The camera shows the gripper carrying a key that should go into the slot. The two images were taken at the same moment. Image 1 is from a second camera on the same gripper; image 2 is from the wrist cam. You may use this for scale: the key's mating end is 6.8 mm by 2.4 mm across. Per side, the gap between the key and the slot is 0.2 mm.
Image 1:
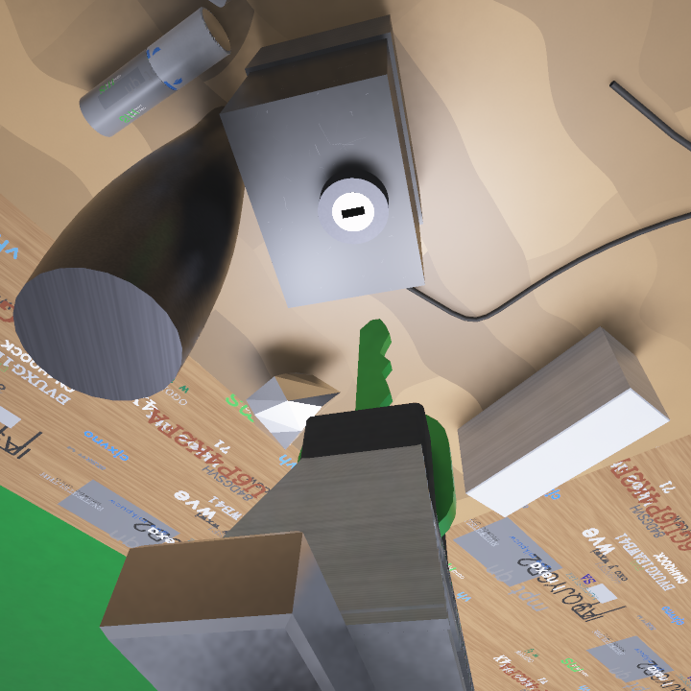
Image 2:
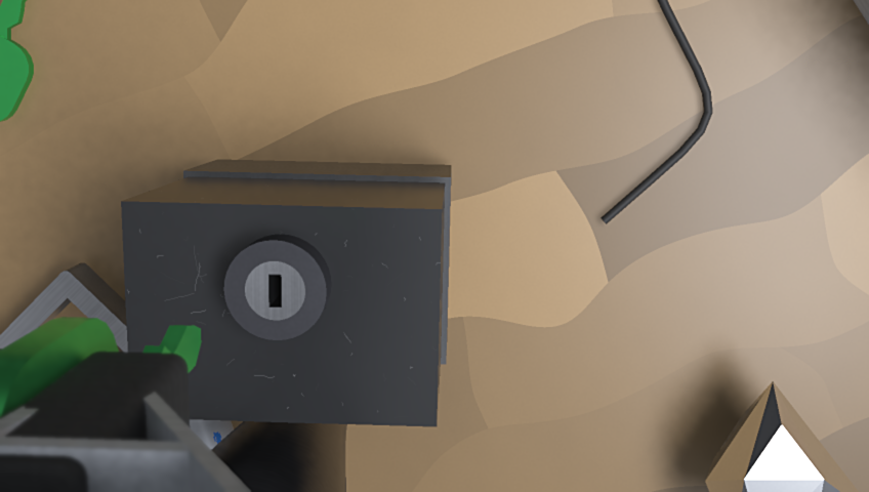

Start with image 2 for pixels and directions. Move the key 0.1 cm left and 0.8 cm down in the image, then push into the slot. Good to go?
Yes. It's already straight, so go ahead.
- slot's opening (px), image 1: (353, 212)
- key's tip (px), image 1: (376, 323)
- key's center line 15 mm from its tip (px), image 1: (375, 366)
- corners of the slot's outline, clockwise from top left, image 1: (340, 210), (363, 205), (365, 214), (342, 218)
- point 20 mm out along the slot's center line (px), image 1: (349, 243)
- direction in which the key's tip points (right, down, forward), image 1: [0.06, -0.61, 0.79]
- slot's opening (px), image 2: (275, 290)
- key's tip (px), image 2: (192, 335)
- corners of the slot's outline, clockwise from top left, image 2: (268, 274), (281, 274), (281, 307), (268, 307)
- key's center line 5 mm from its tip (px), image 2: (181, 345)
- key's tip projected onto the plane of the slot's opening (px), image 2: (277, 253)
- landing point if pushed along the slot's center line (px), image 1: (379, 208)
